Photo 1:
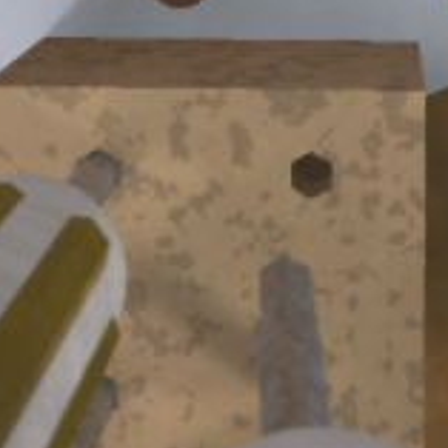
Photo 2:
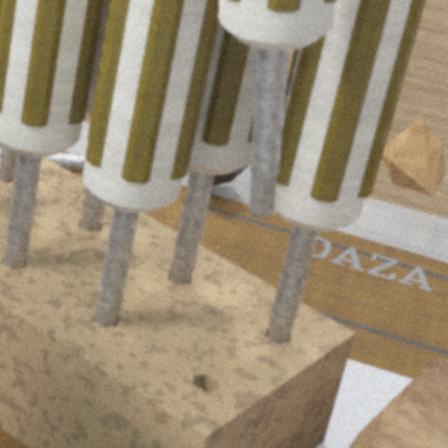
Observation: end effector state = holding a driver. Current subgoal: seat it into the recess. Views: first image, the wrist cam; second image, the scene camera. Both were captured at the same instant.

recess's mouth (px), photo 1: (310, 176)
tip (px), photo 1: (284, 281)
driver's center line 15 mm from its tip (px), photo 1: (291, 357)
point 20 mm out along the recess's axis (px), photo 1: (302, 224)
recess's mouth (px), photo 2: (206, 382)
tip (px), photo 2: (261, 211)
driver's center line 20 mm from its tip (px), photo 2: (267, 129)
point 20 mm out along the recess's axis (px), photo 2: (222, 310)
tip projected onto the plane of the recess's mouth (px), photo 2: (218, 389)
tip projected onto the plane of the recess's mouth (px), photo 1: (309, 150)
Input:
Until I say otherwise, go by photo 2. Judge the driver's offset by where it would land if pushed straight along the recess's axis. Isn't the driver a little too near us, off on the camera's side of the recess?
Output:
Yes
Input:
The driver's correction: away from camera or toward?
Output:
Away from the camera.
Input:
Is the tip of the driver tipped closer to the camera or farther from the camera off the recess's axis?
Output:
farther
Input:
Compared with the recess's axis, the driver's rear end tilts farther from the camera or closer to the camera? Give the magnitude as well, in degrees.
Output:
3.4° closer
